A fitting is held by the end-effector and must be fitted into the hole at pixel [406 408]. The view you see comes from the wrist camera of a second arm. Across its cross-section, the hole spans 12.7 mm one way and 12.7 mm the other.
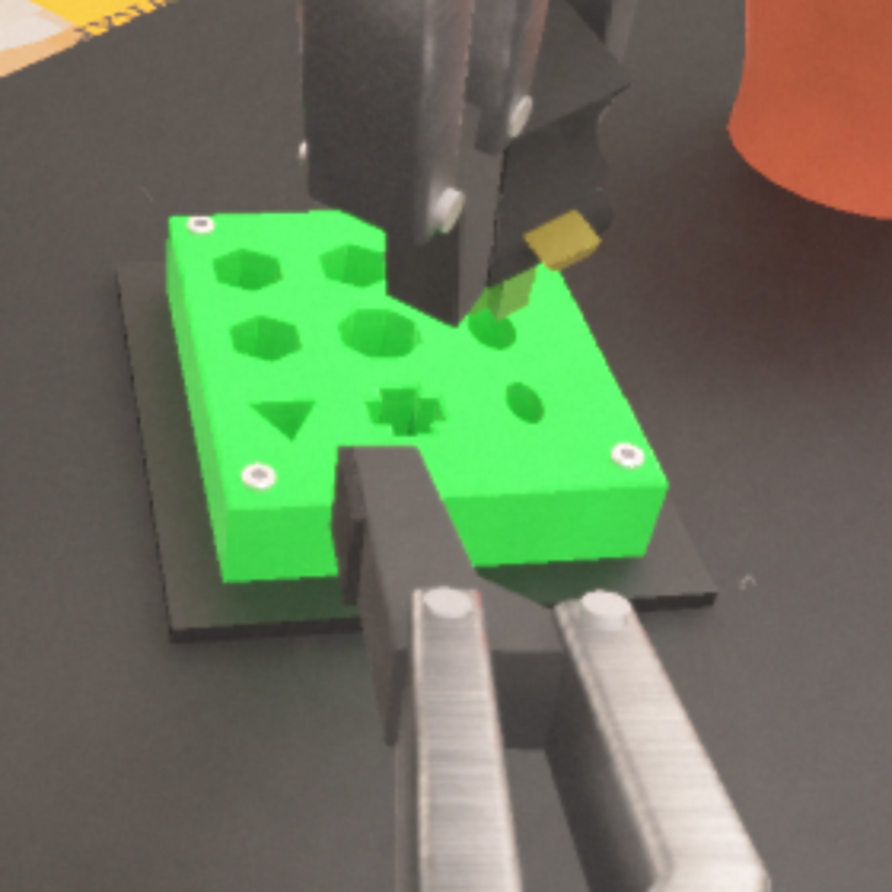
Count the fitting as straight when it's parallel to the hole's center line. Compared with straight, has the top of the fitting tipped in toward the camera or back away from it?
It has tipped 21.4 degrees in toward the camera.
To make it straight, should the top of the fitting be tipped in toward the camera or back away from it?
It should be tipped 21.4 degrees back away from the camera.
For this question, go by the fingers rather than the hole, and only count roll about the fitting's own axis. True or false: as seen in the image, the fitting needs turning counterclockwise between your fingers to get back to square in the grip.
True
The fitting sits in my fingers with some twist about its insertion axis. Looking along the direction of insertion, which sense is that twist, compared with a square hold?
Clockwise
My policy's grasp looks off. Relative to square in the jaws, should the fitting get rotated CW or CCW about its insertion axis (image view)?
CCW
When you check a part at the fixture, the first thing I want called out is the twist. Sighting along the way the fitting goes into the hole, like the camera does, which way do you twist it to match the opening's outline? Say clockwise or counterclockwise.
clockwise
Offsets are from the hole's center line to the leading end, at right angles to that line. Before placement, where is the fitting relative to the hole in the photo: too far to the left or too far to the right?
It's too far to the right.
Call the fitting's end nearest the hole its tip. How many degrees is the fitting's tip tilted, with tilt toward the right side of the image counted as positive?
2.8°
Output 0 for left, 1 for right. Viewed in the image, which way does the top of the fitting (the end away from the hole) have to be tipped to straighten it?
1
